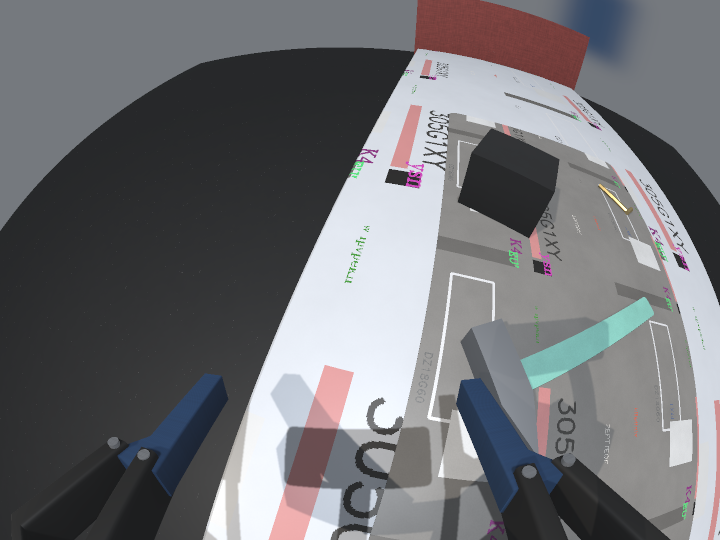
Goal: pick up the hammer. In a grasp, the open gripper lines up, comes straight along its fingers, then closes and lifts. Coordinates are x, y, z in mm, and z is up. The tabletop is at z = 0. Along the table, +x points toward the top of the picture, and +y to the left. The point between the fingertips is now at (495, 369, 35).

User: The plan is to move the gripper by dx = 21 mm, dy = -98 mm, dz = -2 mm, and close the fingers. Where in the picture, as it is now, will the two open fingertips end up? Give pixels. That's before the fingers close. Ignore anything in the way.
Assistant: (440, 349) and (598, 332)

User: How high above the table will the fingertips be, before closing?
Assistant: 33 mm

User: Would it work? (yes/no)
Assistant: no

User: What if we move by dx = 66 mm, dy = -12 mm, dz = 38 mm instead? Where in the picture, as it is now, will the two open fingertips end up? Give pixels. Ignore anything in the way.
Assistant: (249, 219) and (481, 219)

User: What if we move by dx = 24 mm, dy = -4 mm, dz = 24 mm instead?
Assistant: (220, 317) and (476, 318)

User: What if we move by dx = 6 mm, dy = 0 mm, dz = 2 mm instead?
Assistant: (225, 375) and (457, 379)

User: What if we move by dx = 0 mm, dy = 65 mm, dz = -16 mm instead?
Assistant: (143, 378) and (312, 402)

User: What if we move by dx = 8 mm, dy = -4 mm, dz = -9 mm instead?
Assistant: (243, 377) and (458, 379)

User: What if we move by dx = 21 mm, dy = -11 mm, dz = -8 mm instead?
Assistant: (258, 353) and (468, 353)

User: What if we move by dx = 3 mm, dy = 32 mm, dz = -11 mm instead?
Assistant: (183, 380) and (383, 396)
